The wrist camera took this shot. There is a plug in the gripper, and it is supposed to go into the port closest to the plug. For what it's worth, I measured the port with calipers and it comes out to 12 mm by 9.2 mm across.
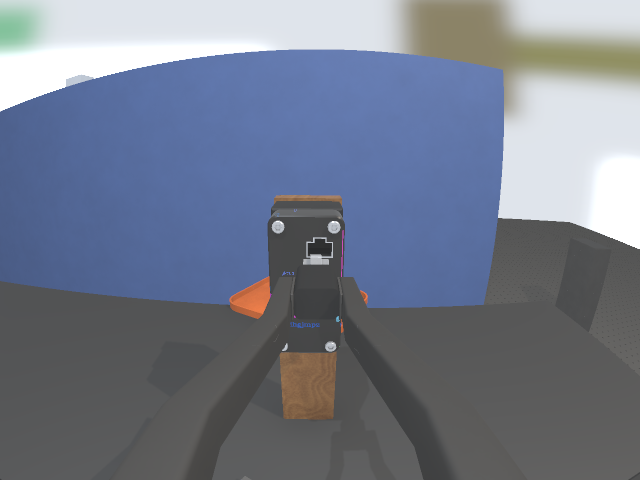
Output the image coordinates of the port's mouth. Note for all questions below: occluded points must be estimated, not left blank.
[319, 249]
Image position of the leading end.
[316, 265]
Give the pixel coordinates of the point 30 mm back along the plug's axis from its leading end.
[316, 292]
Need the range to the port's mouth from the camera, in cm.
16.1 cm
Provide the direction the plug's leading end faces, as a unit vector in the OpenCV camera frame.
[0.00, -0.28, 0.96]
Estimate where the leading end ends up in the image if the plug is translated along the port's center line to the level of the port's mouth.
[315, 257]
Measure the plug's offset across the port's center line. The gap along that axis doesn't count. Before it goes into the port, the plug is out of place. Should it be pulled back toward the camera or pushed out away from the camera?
Pulled back
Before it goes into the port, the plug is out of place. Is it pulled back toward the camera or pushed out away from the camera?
Pushed out
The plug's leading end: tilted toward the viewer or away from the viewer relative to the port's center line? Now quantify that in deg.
toward, 1°
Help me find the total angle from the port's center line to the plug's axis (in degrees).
1°
